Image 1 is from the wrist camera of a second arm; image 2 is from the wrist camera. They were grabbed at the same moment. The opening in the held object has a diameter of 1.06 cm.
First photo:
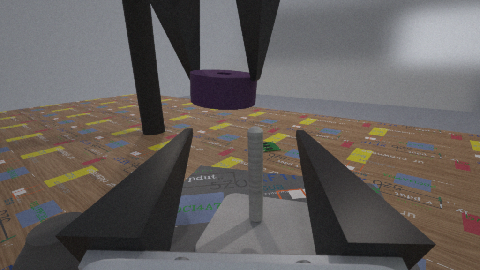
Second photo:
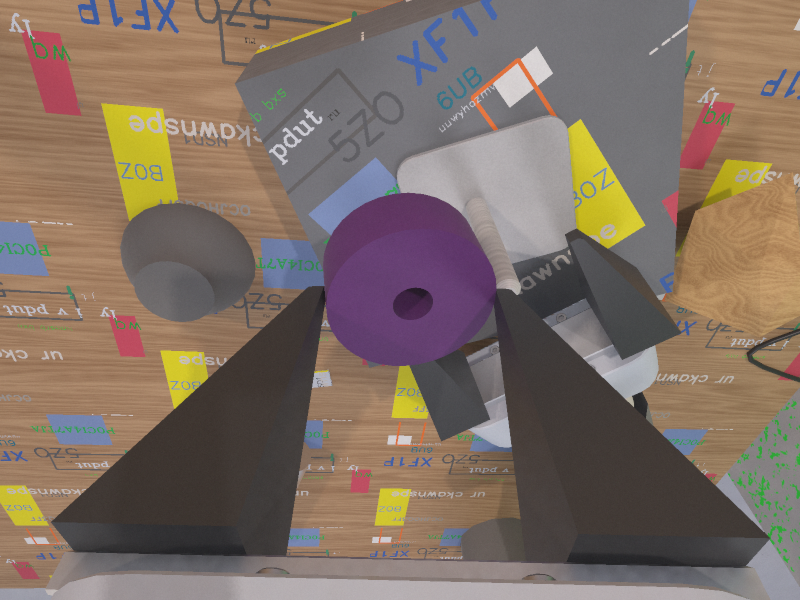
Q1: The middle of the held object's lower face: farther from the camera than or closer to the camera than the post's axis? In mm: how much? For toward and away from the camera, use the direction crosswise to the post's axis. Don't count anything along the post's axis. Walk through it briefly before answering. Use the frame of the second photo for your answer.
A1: The second photo: leading end at [401, 263], post at [508, 293]
The first photo: leading end at [223, 101], post at [255, 127]
Let g be the gap along the axis, d the offset away from the second photo's camera, and s the offset to the right in the second photo
s ≈ -29.3 mm
In the second photo it looks -18.5 mm out along the axis: 0.65 g + 0.76 d + 0.1 s = -18.5
In the first photo it looks 18.0 mm out along the axis: 0.96 g - 0.27 d - 0.07 s = 18.0
Solving: g = 8.7 mm, d = -28.0 mm
So: 28.0 mm closer
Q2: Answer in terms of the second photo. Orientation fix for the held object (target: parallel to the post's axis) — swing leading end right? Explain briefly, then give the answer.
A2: Leading end at [401, 263]
10 mm back along its center line: [407, 283]
If it were straight, that would be at [403, 284]
The difference has a component of 3.6 px right
At about 3.68 px/mm, that's 3.6 / 3.68 = 1.0 mm
Its rear end leans asin(1.0 / 10) = 6° that way, so its leading end points left
So: yes
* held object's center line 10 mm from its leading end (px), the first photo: [223, 86]
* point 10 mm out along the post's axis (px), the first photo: [255, 109]
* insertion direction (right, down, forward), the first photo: [0.03, 0.95, 0.31]
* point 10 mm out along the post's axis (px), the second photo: [516, 313]
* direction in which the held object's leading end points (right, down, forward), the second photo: [-0.16, -0.61, 0.78]
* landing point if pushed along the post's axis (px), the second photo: [399, 246]
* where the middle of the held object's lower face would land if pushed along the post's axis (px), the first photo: [223, 114]
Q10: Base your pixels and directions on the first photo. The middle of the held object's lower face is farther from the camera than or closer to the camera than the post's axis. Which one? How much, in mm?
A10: 35.8 mm farther
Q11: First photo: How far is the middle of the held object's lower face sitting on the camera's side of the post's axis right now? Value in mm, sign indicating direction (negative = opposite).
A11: -35.8
